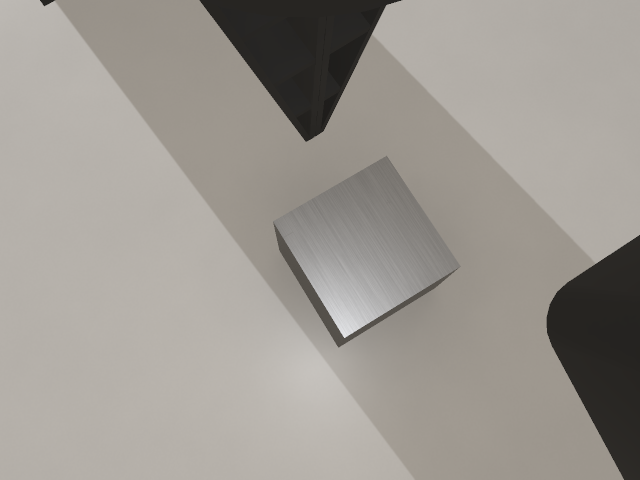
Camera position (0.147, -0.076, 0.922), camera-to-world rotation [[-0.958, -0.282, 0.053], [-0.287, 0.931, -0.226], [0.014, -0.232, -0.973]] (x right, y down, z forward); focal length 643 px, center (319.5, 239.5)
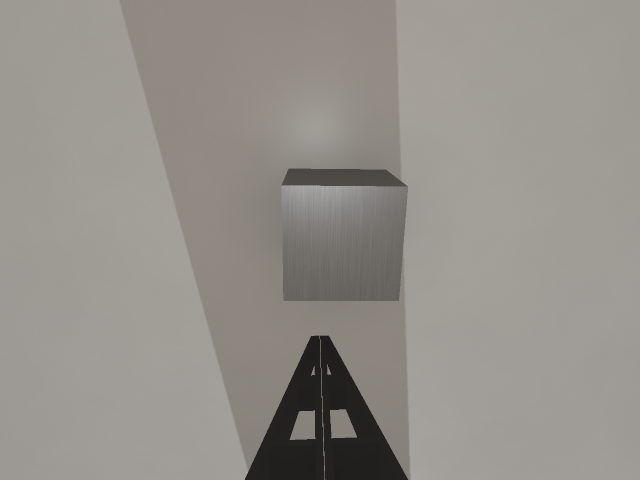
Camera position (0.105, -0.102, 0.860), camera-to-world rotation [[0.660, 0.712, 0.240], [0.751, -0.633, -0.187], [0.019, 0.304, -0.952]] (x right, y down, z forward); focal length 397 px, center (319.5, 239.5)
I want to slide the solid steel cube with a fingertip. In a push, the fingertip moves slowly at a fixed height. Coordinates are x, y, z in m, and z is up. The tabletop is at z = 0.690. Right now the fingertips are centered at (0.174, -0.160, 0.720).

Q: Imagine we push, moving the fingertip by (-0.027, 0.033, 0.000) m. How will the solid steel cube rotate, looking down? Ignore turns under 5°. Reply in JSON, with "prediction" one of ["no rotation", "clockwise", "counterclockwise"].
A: {"prediction": "no rotation"}
